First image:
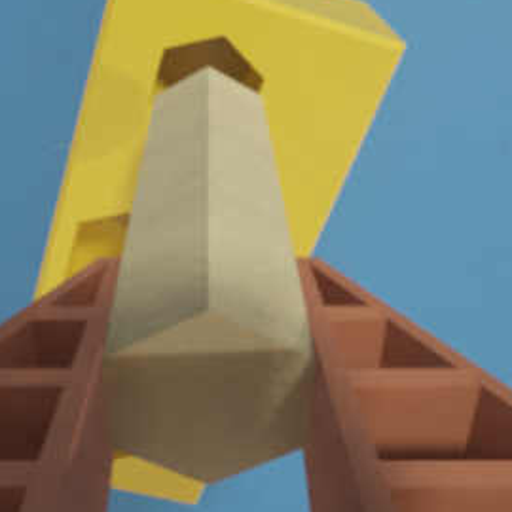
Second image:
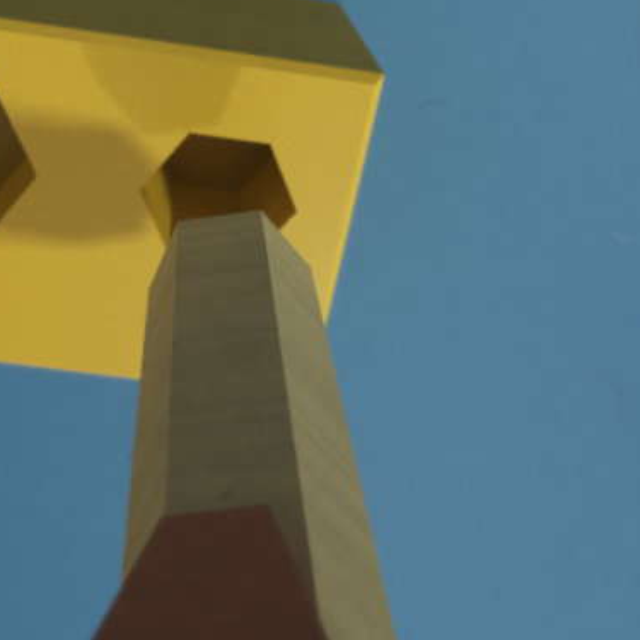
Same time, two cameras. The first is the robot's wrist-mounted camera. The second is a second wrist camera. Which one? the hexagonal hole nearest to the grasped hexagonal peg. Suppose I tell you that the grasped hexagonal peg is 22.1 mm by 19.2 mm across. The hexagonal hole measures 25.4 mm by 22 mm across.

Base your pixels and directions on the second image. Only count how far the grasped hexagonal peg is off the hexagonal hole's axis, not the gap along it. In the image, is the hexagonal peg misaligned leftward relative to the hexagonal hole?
No
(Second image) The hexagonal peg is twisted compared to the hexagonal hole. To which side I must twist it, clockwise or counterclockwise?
Clockwise
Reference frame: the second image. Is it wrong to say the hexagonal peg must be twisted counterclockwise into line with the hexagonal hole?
Yes
